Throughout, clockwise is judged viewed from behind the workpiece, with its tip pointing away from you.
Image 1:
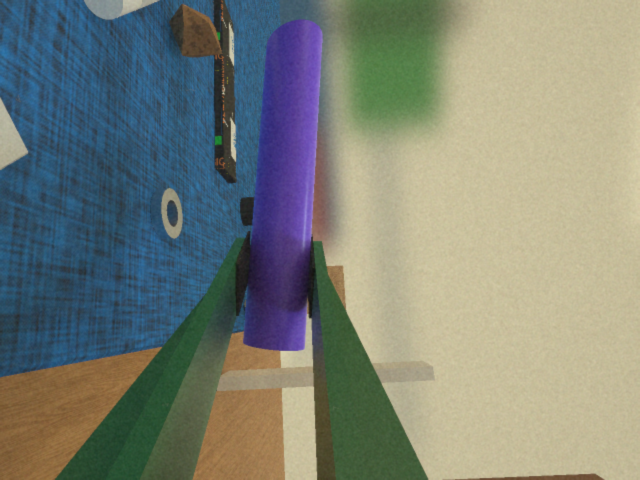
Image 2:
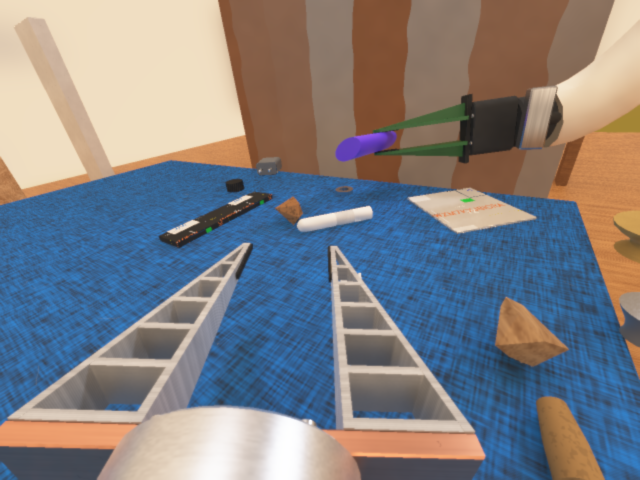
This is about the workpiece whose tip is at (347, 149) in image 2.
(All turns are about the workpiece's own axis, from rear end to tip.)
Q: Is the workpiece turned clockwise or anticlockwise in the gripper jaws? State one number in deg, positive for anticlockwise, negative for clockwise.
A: -26
